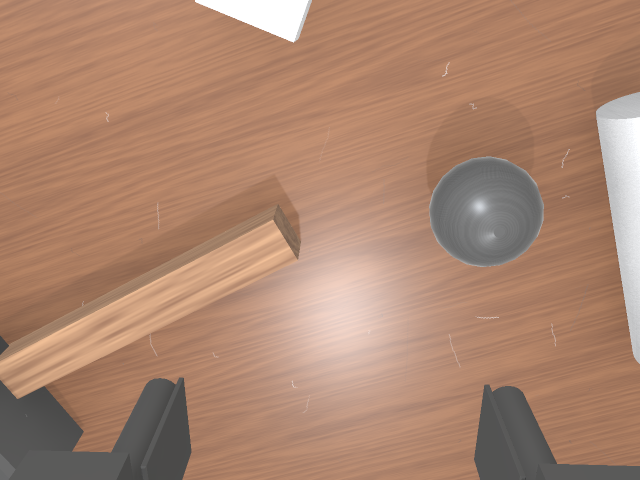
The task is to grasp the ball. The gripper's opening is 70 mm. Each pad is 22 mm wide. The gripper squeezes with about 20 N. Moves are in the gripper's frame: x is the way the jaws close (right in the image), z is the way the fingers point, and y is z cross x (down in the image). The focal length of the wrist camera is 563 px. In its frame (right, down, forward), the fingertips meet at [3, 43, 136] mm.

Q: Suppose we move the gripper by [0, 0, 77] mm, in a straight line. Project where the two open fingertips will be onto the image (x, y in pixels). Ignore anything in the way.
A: [239, 276] and [430, 279]

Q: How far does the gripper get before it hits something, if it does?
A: All the way

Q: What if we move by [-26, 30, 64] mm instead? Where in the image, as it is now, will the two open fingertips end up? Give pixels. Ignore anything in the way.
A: [168, 363] and [358, 367]

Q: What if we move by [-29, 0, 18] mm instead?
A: [98, 370] and [355, 375]
